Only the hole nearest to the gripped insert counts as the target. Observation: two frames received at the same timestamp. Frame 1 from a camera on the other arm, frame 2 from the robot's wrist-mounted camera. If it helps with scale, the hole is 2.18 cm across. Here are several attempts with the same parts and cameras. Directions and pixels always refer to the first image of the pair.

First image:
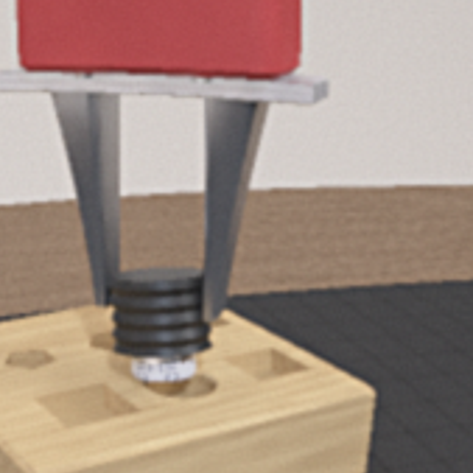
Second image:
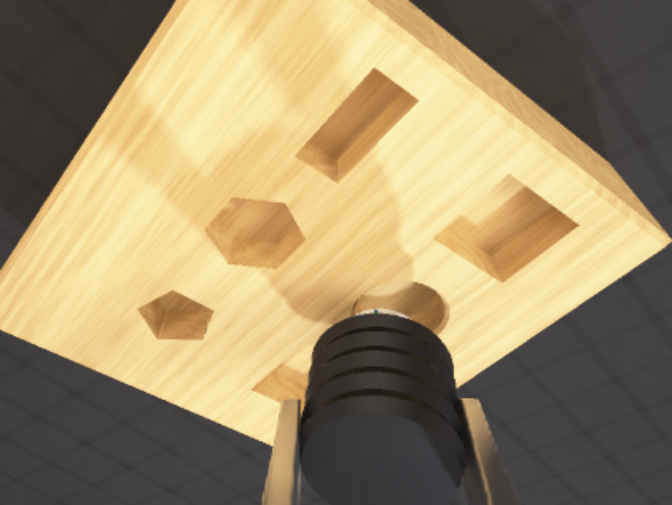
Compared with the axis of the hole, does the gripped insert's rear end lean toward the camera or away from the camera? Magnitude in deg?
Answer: Away, 9 deg

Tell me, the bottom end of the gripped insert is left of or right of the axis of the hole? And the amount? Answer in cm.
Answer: Left, 0.55 cm

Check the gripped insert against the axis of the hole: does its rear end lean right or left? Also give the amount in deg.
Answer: Left, 4 deg

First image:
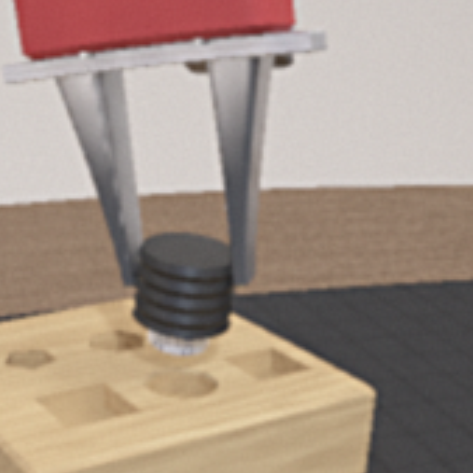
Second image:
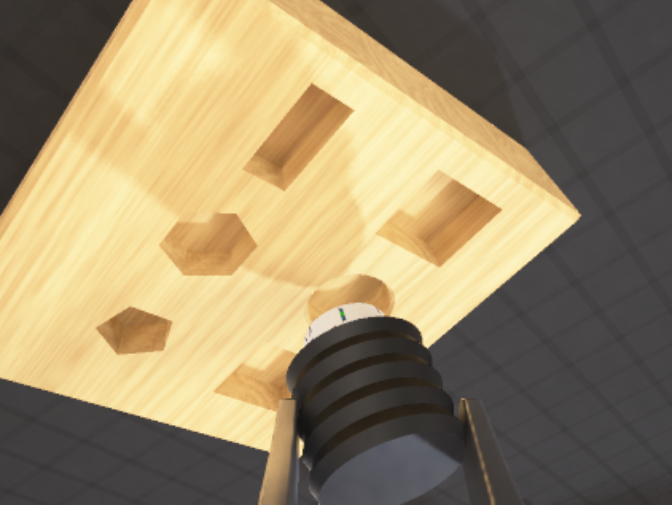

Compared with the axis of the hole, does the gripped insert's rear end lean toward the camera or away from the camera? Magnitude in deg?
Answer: Toward, 6 deg

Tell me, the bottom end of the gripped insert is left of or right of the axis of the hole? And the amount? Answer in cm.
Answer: Left, 0.12 cm

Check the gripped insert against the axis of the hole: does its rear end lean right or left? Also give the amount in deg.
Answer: Right, 6 deg

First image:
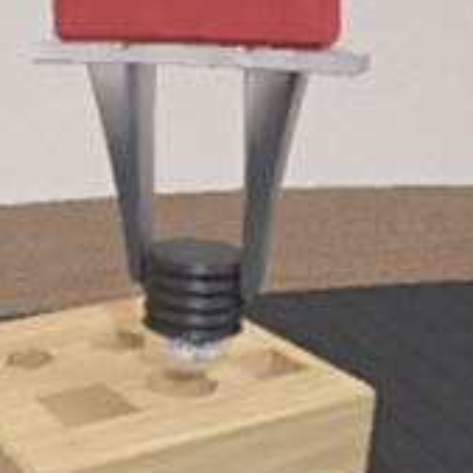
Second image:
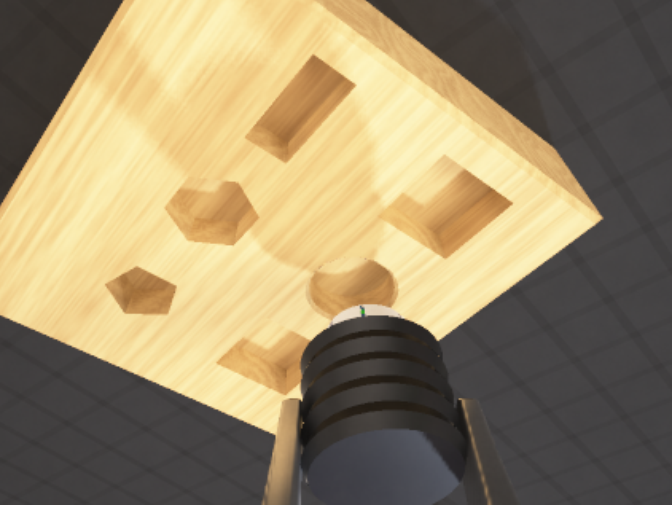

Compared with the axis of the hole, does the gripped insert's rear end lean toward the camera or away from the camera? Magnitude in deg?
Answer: 0 deg

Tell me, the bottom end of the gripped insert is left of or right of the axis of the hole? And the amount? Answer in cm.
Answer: Right, 0.27 cm

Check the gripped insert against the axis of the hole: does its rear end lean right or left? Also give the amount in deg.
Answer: Right, 2 deg

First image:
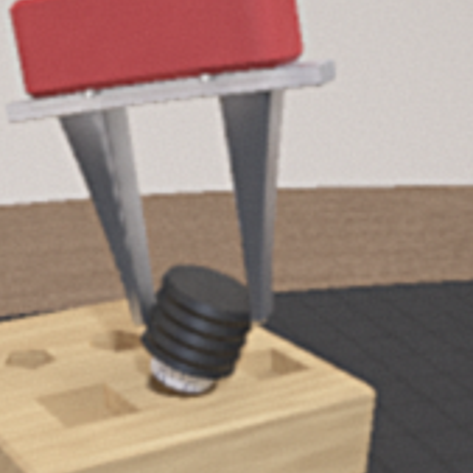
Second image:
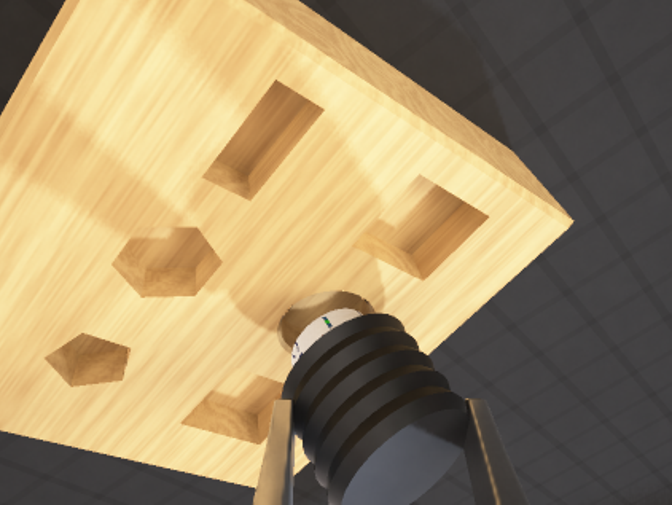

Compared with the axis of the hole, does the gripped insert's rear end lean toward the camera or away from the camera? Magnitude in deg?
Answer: Toward, 6 deg

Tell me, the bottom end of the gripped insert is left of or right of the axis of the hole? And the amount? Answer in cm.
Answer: Left, 0.05 cm

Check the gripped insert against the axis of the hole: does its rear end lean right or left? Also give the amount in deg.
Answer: Right, 17 deg

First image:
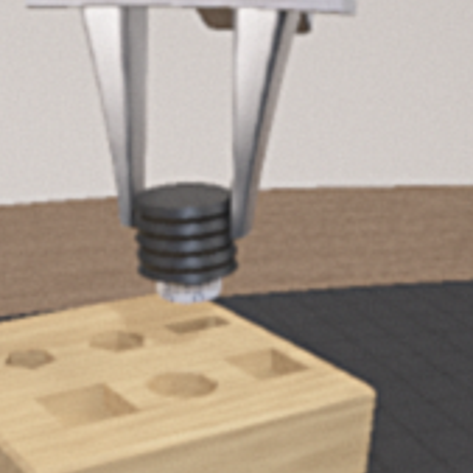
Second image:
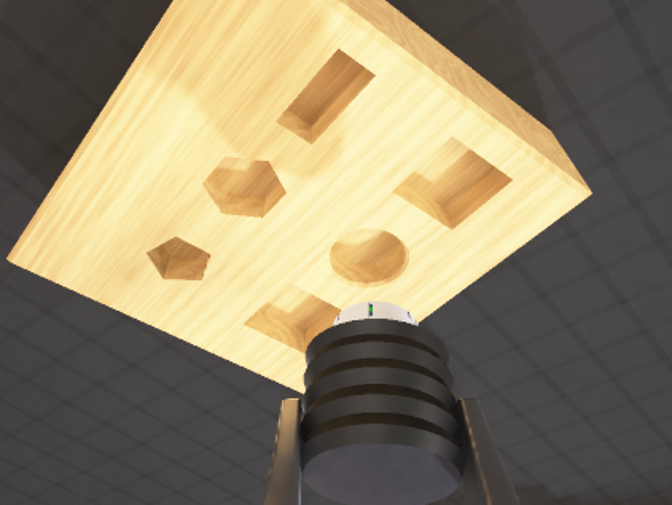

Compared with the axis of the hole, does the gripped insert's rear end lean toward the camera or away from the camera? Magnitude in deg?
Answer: Toward, 3 deg

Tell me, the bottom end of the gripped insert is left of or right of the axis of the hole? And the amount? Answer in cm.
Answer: Right, 0.18 cm

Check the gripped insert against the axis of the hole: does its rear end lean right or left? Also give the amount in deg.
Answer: Left, 4 deg
